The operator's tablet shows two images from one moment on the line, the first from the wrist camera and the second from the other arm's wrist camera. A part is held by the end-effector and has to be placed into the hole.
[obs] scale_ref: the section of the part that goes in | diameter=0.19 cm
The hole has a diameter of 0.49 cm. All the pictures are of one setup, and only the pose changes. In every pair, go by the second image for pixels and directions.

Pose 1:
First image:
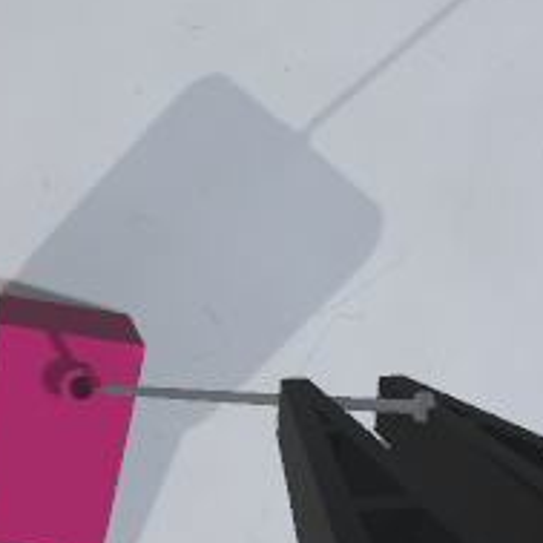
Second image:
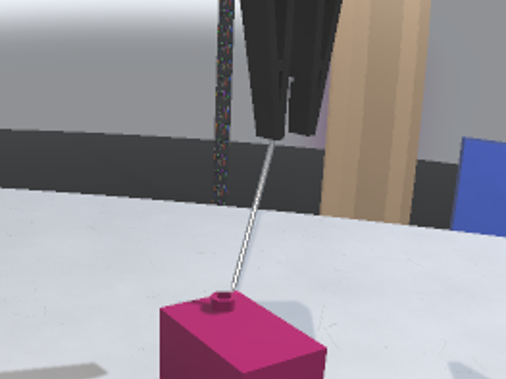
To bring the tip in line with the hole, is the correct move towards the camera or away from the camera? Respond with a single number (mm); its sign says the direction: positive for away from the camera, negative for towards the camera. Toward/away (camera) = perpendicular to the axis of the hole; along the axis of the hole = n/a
-2
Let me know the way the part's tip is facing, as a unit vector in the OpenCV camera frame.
[-0.27, 0.96, -0.11]
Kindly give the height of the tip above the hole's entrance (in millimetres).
0 mm

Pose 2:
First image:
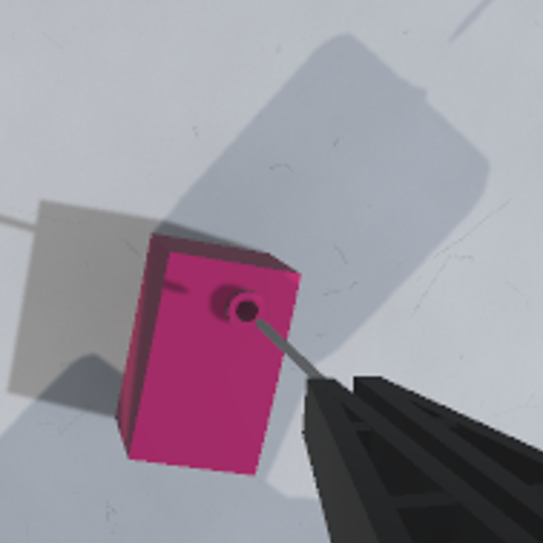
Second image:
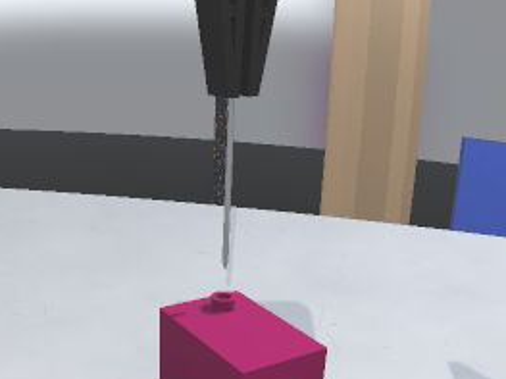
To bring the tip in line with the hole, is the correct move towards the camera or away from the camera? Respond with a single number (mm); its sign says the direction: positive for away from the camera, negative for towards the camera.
0
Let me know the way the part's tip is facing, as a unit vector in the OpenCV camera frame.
[-0.03, 0.92, 0.40]
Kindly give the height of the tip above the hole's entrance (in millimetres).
9 mm

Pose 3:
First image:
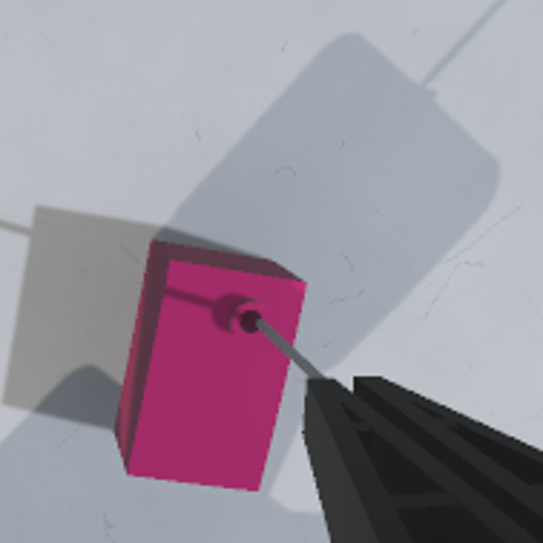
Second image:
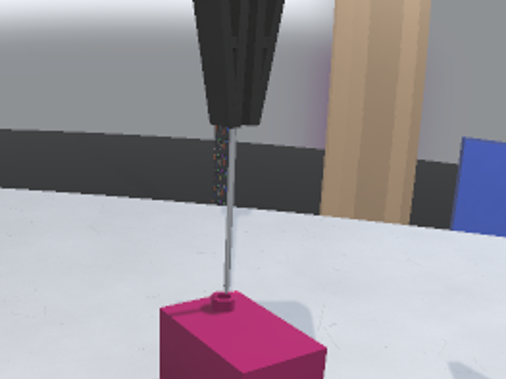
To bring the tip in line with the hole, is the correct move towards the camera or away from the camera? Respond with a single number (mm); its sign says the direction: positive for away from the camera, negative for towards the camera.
-1
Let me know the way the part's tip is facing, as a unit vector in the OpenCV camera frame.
[-0.03, 0.92, 0.40]
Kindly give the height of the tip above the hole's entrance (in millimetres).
0 mm

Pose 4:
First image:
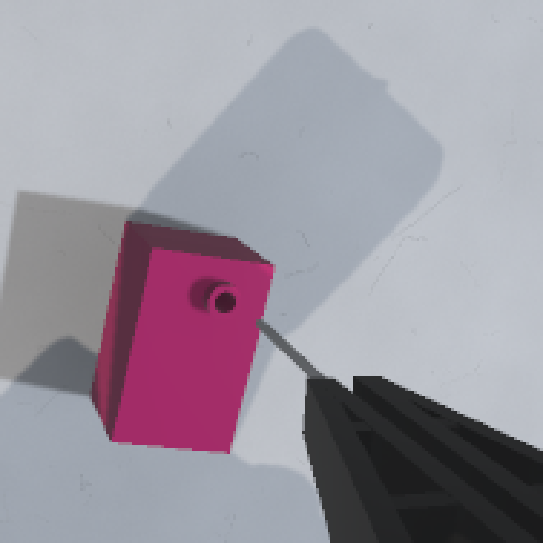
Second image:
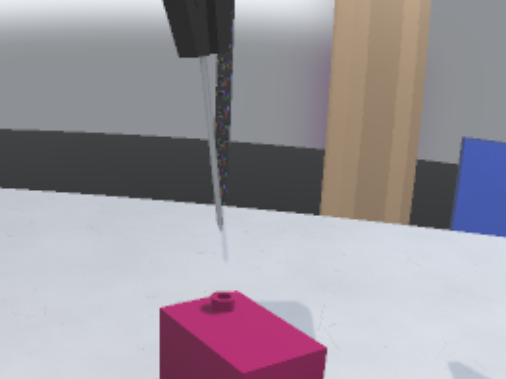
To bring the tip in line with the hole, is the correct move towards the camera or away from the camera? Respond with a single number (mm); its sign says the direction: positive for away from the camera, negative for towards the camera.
-2
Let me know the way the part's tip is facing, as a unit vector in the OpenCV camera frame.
[0.10, 0.91, 0.40]
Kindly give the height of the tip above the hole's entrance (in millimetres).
21 mm

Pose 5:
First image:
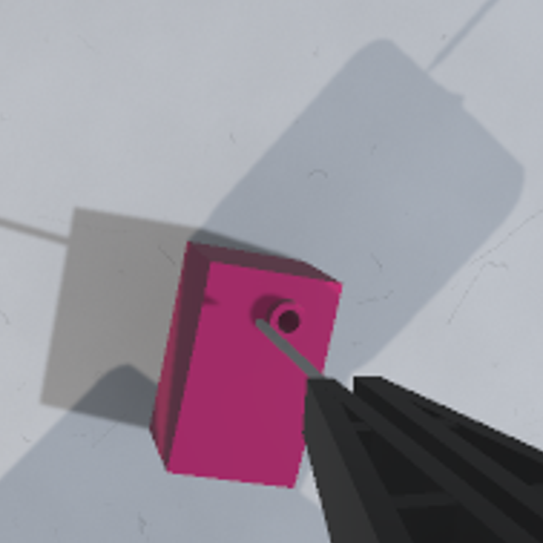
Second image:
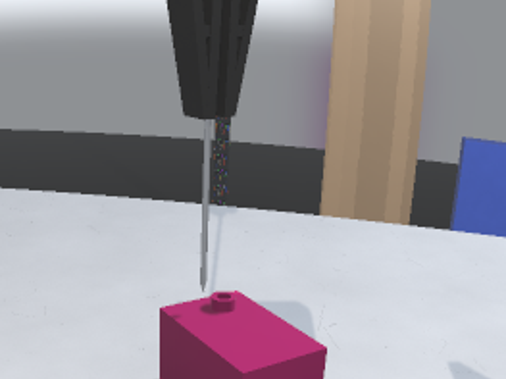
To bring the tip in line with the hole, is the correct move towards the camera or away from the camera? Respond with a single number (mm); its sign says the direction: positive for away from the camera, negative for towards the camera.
4
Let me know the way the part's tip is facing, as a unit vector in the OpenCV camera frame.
[-0.02, 0.92, 0.40]
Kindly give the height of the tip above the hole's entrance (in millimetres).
3 mm
